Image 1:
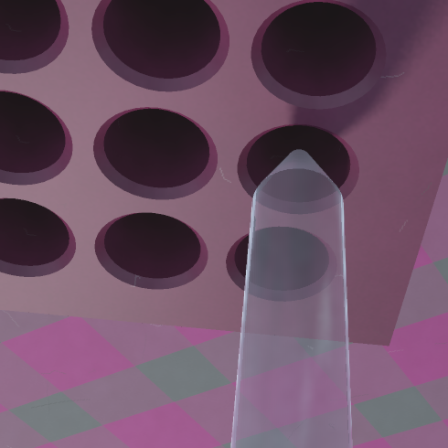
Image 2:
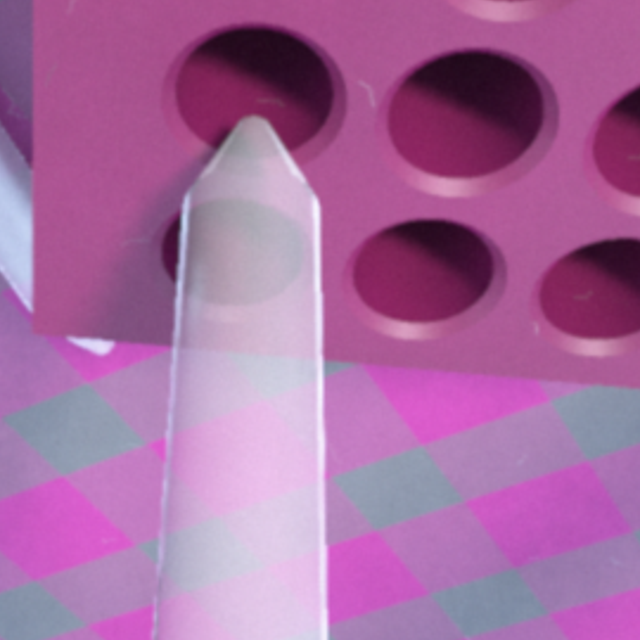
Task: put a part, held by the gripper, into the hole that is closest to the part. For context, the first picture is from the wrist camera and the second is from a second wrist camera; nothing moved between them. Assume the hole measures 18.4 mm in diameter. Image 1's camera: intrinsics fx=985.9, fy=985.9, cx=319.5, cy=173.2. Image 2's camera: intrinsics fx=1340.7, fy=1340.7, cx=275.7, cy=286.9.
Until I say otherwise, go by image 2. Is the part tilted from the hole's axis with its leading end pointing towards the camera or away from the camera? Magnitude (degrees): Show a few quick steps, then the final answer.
Leading end at (253, 128)
50 mm back along its center line: (243, 500)
If it were straight, that would be at (244, 463)
The difference has a component of 40.1 px away from the camera
At about 6.96 px/mm, that's 40.1 / 6.96 = 5.8 mm
Its tail end leans asin(5.8 / 50) = 7° that way, so its leading end points towards the camera
Answer: 7° towards
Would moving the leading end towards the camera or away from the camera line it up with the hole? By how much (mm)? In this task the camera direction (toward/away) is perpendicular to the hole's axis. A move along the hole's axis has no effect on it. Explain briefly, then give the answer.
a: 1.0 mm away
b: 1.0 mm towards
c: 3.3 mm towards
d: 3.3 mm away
Image 2: leading end at (253, 128), hole at (254, 103)
Image 1: leading end at (299, 158), hole at (298, 171)
Let g be the gap along the axis, d the offset away from image 2's camera, and s the offset to the right in image 2
s ≈ 0.0 mm
In image 2 it looks 2.9 mm out along the axis: 0.58 g + 0.82 d = 2.9
In image 1 it looks -2.2 mm out along the axis: 0.68 g - 0.74 d - 0.01 s = -2.2
Solving: g = 0.3 mm, d = 3.3 mm
Answer: c
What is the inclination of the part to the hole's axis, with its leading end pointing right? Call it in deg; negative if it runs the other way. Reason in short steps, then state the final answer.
Leading end at (253, 128)
50 mm back along its center line: (243, 500)
If it were straight, that would be at (244, 463)
The difference has a component of 0.0 px right
At about 11.04 px/mm, that's 0.0 / 11.04 = 0.0 mm
Its tail end leans asin(0.0 / 50) = 0° that way
Answer: 0
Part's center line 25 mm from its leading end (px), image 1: (296, 252)
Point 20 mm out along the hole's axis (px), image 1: (295, 255)
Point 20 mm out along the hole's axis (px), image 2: (251, 215)
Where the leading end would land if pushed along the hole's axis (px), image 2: (253, 126)
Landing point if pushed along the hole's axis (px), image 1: (299, 156)
